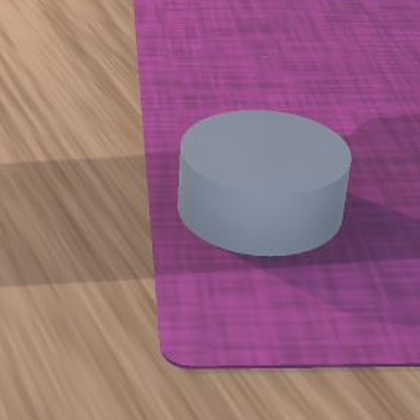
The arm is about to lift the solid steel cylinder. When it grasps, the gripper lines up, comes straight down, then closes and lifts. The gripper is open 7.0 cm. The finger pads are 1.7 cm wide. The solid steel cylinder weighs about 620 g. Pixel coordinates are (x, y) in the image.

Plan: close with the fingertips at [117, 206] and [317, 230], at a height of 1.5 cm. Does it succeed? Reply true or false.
false
